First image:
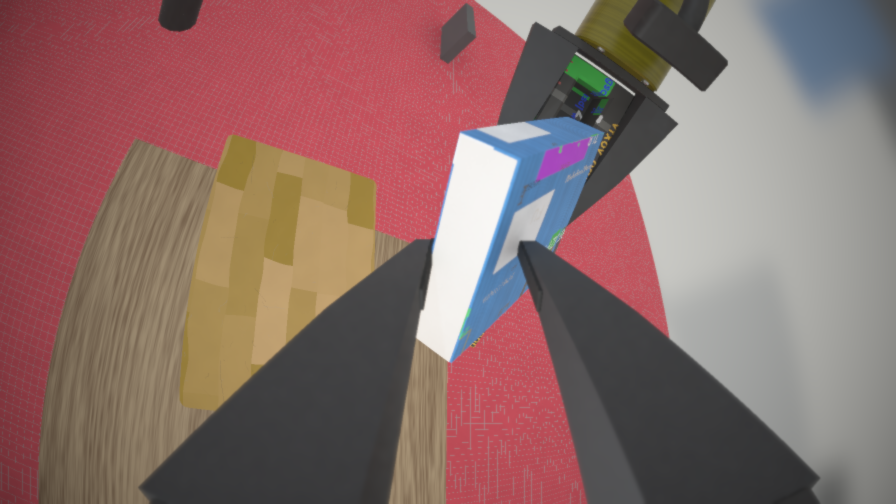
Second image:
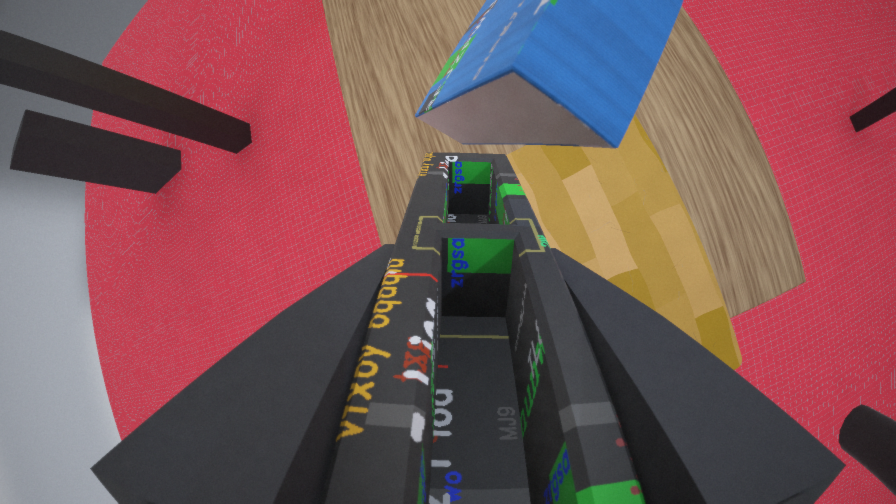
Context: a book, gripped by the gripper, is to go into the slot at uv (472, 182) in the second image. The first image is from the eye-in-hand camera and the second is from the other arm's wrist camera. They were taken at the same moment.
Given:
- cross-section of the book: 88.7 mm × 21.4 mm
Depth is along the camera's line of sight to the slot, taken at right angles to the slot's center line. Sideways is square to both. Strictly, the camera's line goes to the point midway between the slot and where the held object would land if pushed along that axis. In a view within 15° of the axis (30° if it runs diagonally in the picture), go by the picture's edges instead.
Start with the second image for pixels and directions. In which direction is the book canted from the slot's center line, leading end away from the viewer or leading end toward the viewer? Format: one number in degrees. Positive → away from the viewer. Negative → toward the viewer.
-22
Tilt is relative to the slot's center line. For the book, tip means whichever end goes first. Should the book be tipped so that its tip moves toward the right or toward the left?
Its tip should move toward the right.
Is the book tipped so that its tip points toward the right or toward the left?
Its tip points toward the left.
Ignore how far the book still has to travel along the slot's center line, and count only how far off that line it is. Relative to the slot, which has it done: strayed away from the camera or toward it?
toward
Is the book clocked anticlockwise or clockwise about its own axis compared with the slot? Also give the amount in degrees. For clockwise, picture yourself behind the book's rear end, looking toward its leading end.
anticlockwise, 12°
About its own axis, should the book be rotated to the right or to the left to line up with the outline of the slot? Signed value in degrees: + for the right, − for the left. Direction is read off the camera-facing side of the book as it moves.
-12
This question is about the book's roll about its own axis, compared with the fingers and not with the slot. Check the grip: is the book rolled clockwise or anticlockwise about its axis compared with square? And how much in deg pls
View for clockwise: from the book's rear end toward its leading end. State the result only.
clockwise, 15°
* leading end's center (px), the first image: x=558, y=197
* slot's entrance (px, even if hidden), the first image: x=483, y=272
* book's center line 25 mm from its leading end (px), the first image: x=541, y=208
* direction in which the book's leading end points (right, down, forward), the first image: [0.59, -0.35, 0.73]
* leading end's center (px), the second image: x=476, y=123
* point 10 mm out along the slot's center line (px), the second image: x=473, y=162
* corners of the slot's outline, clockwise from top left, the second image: x=448, y=158, x=491, y=159, x=511, y=222, x=442, y=220
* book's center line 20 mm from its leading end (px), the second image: x=512, y=61
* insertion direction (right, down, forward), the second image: [-0.01, 0.88, 0.48]
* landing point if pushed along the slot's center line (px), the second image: x=470, y=261
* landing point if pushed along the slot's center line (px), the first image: x=544, y=183
